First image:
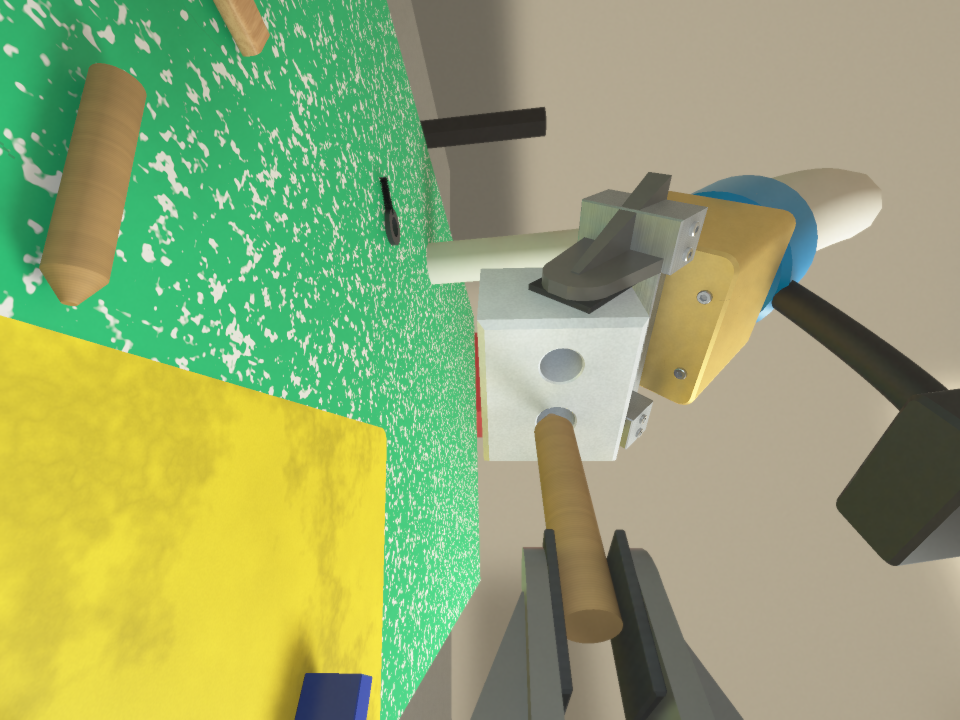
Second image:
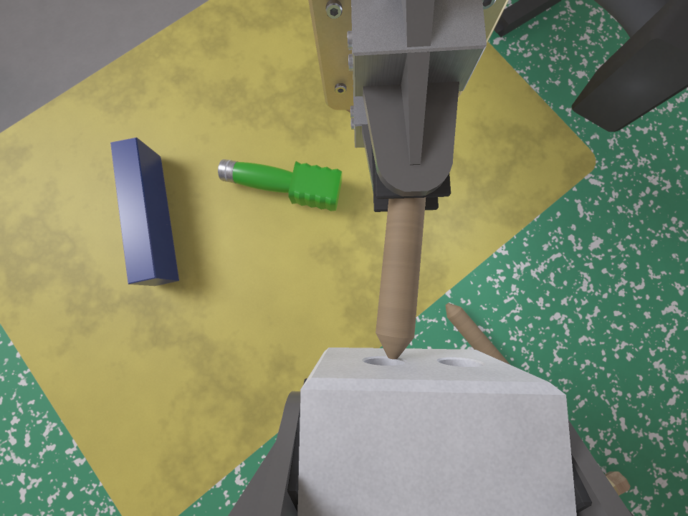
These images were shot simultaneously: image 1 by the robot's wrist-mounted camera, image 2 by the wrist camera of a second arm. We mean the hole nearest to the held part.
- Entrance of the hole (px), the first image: (555, 422)
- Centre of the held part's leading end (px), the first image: (551, 416)
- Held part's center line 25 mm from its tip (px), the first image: (561, 475)
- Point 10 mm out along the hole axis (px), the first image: (559, 445)
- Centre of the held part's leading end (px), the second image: (392, 358)
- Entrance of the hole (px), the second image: (384, 360)
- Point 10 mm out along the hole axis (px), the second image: (383, 326)
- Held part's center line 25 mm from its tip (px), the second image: (399, 277)
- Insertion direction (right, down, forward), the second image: [-0.01, 0.99, -0.13]
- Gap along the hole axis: 0.3 mm
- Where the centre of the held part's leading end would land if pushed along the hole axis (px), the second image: (392, 359)
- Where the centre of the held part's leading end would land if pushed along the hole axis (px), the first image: (550, 416)
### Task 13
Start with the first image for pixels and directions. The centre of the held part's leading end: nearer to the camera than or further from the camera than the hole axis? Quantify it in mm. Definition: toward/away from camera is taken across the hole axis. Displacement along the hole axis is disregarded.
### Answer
3.0 mm nearer
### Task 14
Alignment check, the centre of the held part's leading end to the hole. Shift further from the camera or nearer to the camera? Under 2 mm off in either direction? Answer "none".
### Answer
Further
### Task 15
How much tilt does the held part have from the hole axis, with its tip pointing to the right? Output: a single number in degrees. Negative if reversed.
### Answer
-1
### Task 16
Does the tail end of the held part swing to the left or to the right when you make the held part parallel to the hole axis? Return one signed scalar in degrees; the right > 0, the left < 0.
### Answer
-1
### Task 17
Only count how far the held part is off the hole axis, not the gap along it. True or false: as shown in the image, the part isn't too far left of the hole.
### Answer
False
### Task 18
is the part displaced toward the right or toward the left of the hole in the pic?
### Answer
toward the left
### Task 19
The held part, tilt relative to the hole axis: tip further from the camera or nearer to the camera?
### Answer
Further
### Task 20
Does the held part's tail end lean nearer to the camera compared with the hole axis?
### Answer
Yes
